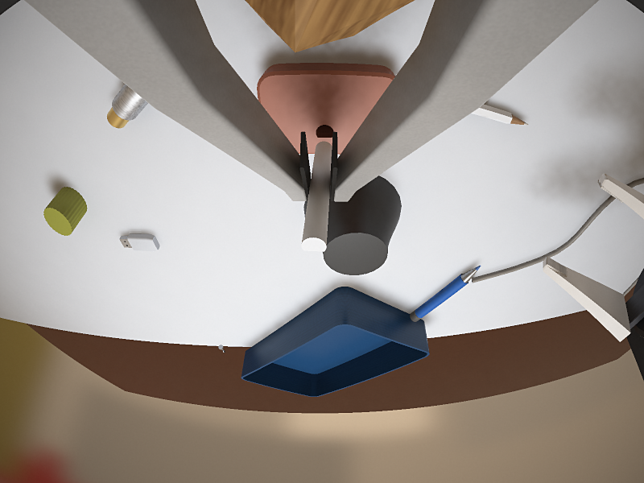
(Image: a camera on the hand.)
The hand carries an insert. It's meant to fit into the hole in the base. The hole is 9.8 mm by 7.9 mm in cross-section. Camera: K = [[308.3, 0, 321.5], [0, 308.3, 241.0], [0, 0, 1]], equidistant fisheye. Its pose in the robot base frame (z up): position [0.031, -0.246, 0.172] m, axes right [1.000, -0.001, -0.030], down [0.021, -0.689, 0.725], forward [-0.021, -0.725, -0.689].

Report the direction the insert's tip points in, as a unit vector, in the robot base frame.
[0.03, 0.00, -1.00]

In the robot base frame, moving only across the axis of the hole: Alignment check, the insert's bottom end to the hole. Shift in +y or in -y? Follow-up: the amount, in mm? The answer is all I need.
+y, 4.6 mm

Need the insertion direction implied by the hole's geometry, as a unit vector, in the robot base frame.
[0.00, 0.00, -1.00]

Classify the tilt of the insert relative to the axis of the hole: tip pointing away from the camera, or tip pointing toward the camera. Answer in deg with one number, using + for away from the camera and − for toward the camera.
0

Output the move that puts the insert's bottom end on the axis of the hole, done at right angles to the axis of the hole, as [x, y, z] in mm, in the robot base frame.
[0.2, 4.6, 0.0]

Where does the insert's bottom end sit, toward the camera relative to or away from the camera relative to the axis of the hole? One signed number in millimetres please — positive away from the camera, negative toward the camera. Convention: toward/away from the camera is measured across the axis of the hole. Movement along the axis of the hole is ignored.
+4.6

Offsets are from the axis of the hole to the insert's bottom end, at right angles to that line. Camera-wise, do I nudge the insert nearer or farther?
nearer

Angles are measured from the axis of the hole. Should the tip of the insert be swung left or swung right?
It should be swung left.

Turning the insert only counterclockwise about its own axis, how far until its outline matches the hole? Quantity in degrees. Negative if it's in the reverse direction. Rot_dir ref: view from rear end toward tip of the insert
0

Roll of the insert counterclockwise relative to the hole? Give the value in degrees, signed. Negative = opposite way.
0
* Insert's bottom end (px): (323,148)
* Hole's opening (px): (324,132)
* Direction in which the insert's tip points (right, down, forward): [0.06, -0.72, 0.69]
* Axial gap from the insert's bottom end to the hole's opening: 9.8 mm
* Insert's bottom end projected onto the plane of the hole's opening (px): (324,140)
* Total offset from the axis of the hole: 4.6 mm
